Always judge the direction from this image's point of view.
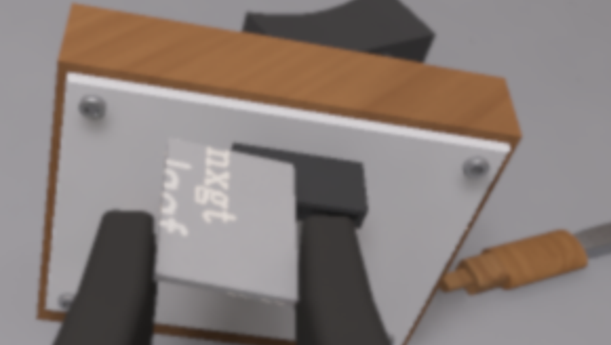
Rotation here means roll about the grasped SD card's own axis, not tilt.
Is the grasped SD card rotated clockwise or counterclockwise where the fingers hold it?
Clockwise

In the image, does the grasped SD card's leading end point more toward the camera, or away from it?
Away

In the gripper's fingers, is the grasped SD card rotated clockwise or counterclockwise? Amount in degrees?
Clockwise, 14 degrees
